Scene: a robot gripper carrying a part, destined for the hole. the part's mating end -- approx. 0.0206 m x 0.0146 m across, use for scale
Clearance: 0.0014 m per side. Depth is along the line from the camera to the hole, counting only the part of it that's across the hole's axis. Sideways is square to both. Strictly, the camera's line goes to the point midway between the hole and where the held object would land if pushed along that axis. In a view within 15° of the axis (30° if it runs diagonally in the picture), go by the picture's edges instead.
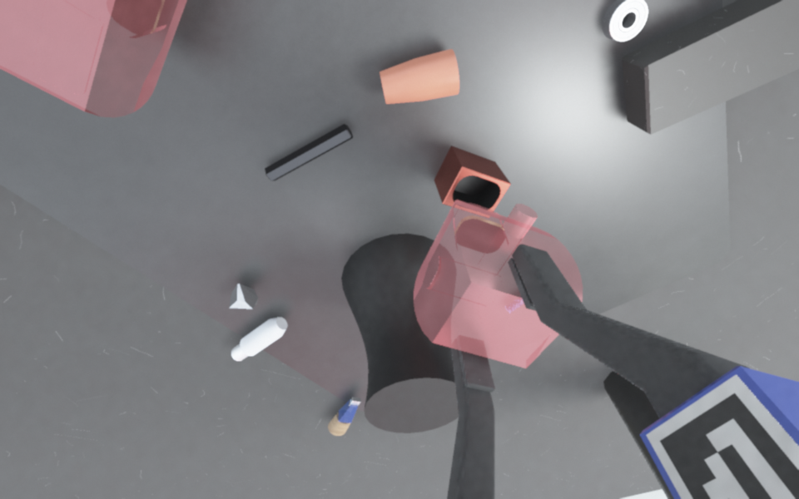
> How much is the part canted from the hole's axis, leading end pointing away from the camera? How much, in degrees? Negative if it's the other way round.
6
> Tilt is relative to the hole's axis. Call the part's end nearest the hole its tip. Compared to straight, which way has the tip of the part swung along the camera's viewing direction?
Away from the camera
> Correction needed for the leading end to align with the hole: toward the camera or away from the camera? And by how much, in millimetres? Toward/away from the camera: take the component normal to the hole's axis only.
toward, 1 mm
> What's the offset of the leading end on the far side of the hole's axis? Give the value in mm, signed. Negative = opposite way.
1
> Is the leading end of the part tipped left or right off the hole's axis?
right
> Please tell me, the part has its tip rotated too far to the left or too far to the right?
Too far to the right.
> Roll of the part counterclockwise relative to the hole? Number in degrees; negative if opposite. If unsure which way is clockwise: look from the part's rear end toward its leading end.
2
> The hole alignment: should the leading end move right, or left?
right
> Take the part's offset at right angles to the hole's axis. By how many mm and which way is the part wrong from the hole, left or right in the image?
5 mm left
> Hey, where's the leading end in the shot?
[476, 219]
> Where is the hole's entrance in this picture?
[476, 194]
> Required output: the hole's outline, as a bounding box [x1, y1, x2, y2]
[452, 175, 500, 211]
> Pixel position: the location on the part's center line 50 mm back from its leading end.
[494, 298]
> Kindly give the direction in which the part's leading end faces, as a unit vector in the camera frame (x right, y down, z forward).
[0.05, -0.58, 0.81]
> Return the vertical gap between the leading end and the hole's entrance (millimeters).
17 mm
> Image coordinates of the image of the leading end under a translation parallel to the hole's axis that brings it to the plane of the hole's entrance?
[467, 200]
